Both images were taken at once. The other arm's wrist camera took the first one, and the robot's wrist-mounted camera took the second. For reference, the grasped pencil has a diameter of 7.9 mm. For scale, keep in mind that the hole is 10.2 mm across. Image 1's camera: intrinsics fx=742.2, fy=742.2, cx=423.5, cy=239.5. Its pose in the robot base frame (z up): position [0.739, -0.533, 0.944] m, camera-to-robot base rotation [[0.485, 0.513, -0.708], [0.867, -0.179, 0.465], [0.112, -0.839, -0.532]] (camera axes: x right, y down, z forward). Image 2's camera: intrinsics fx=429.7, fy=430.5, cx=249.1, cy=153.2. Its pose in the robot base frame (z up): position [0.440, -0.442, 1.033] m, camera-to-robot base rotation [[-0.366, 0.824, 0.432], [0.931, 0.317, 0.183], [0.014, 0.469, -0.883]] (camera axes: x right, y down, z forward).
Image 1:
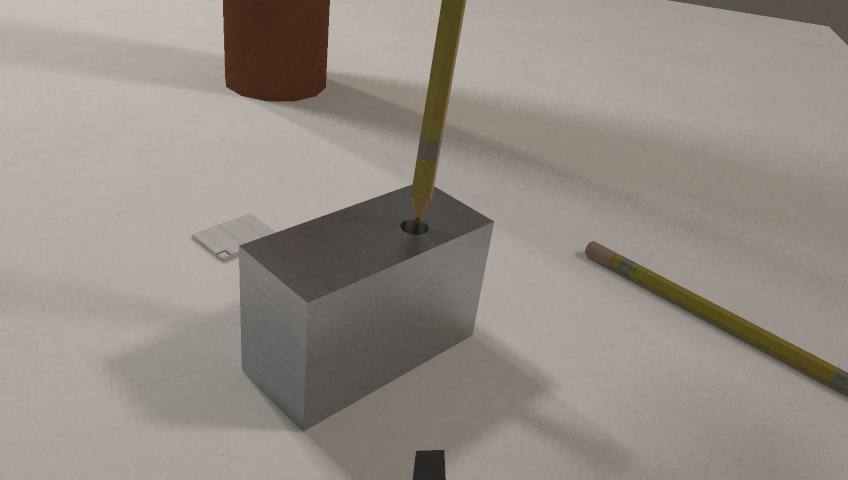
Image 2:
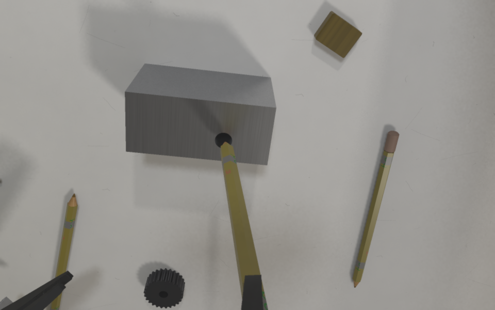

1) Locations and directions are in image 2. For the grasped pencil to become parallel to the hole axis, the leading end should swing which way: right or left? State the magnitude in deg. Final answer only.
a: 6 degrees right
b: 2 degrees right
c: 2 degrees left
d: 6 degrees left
a

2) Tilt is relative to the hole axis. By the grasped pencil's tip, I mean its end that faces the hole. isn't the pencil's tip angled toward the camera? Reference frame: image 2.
no

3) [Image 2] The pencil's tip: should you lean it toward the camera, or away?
toward
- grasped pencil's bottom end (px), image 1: (417, 222)
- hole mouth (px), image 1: (414, 227)
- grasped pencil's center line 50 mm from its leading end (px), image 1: (440, 84)
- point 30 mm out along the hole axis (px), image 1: (423, 150)
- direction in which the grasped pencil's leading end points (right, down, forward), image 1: [-0.15, 0.89, 0.43]
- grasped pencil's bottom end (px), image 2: (225, 142)
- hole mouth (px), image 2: (223, 140)
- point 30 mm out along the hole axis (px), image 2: (221, 166)
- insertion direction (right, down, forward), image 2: [-0.01, -0.47, 0.88]
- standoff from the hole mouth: 1.7 mm
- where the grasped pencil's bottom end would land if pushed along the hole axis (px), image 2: (225, 140)
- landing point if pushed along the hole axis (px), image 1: (416, 226)

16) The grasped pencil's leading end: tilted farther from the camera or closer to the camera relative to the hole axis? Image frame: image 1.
closer

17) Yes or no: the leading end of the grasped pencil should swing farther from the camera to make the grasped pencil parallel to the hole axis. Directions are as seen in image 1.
yes

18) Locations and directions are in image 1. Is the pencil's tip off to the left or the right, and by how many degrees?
The left, 2°

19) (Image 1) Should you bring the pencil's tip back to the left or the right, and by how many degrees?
The right, 2°
